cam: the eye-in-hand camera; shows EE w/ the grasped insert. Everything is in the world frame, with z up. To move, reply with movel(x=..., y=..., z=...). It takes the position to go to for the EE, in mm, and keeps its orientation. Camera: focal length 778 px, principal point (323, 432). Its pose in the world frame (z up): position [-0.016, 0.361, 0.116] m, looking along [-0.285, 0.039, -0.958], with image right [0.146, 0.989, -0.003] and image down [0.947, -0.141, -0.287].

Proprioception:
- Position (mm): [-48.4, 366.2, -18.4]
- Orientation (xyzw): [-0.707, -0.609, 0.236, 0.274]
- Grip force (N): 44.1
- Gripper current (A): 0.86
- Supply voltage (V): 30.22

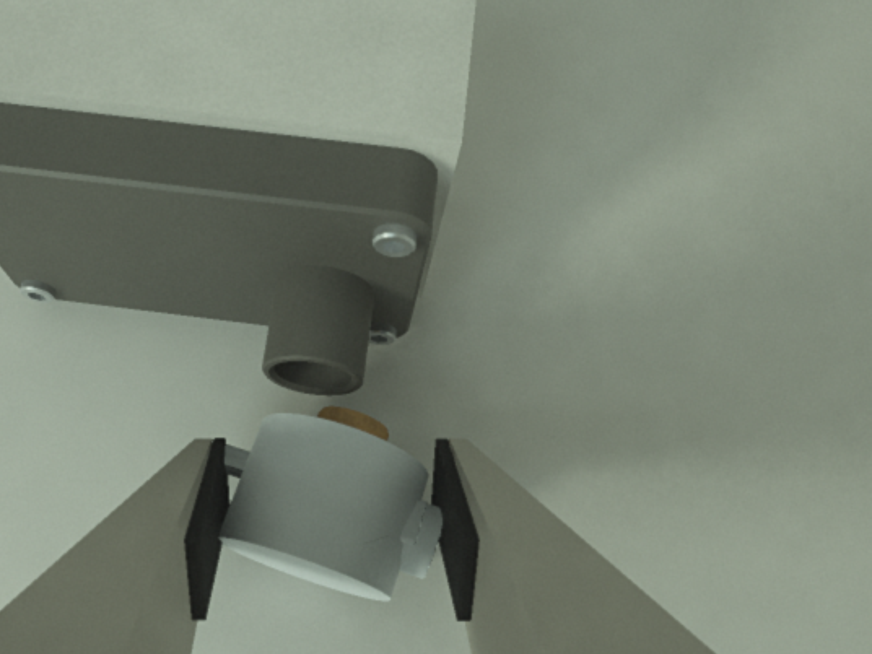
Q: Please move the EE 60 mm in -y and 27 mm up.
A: movel(x=-48.4, y=306.2, z=8.6)
